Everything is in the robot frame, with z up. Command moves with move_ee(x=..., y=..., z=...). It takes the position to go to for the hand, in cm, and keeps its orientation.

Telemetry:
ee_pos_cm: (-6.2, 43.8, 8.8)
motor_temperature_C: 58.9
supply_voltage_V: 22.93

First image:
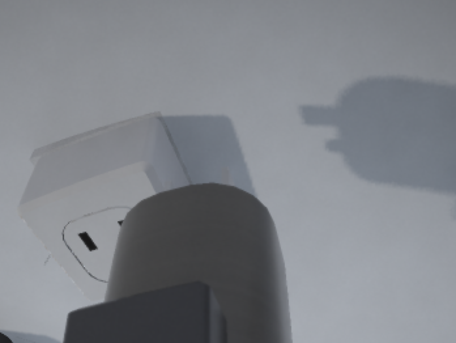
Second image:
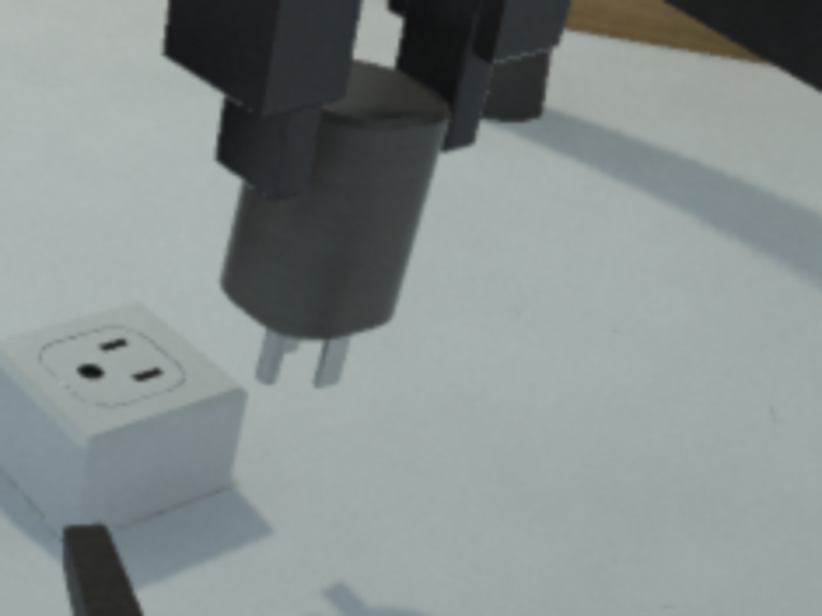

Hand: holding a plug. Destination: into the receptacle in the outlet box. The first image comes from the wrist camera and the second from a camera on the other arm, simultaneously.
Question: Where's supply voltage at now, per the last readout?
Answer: 22.93 V
